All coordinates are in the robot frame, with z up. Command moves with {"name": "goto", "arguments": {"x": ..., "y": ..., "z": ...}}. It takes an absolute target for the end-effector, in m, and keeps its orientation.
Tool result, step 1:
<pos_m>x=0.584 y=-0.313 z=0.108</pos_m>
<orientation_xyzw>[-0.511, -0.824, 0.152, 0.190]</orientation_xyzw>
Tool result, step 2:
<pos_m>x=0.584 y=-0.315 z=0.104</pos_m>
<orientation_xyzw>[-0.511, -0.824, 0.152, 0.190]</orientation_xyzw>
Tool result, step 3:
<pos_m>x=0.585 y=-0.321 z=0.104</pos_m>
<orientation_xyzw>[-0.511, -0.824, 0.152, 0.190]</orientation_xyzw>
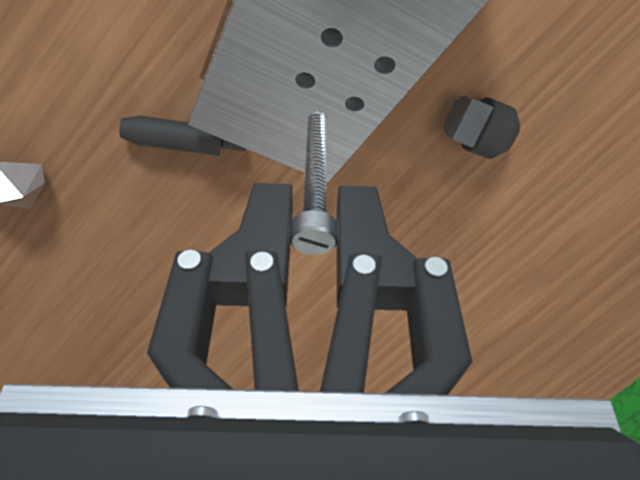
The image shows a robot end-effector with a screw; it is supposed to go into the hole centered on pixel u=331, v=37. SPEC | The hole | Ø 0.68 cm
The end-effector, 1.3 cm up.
{"name": "goto", "arguments": {"x": 0.585, "y": -0.321, "z": 0.117}}

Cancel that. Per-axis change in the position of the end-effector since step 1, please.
x=0.001 y=-0.008 z=-0.004

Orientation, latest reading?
[-0.511, -0.824, 0.152, 0.190]
